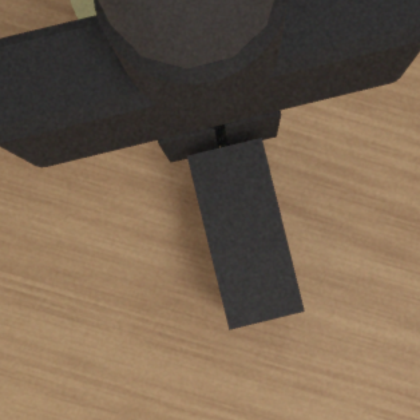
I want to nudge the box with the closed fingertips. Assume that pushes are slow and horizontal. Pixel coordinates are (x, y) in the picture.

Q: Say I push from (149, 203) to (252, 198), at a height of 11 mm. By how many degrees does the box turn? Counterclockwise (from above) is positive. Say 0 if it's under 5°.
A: -60
